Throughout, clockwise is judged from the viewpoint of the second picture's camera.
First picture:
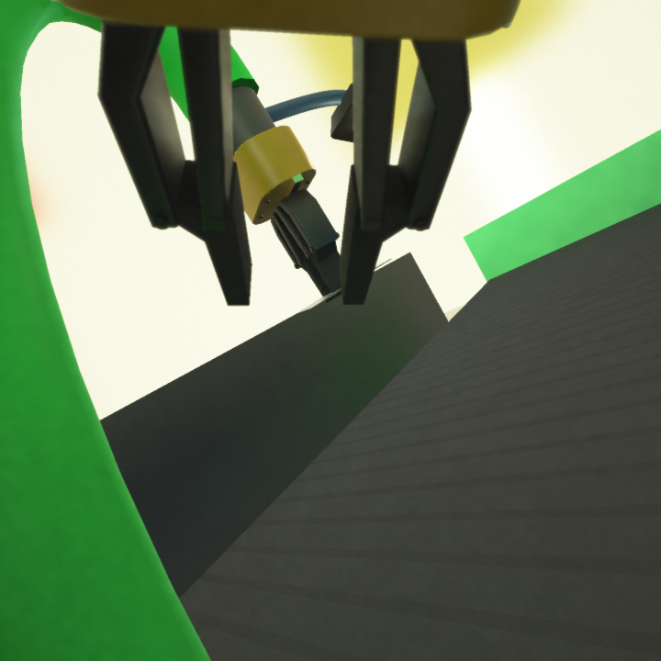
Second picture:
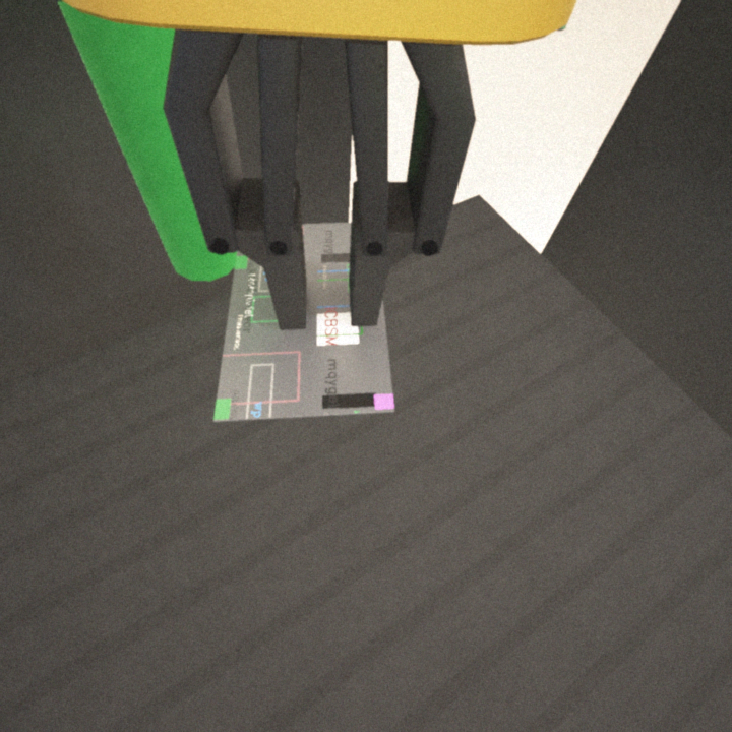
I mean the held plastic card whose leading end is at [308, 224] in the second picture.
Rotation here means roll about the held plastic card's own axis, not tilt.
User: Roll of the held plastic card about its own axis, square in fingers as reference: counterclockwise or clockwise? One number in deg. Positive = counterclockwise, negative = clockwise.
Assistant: 3.4
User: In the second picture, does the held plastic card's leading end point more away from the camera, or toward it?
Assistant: Away
